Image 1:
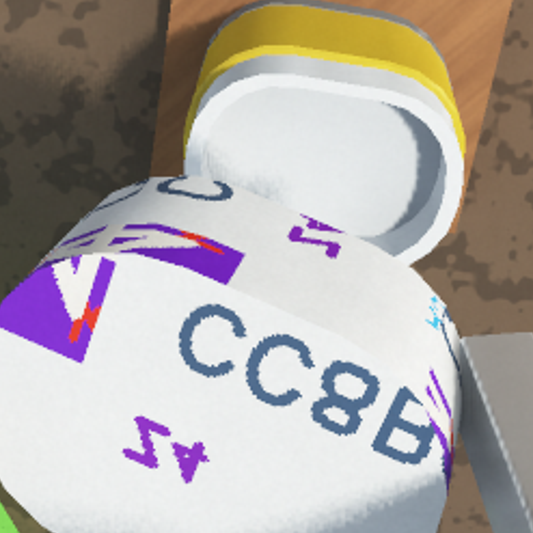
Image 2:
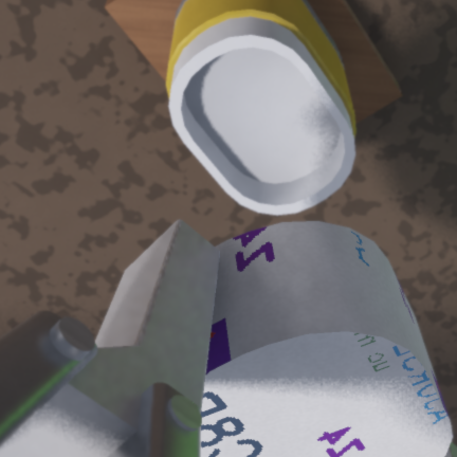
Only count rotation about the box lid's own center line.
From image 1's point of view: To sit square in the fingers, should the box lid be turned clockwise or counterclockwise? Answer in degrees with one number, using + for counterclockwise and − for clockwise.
22.8
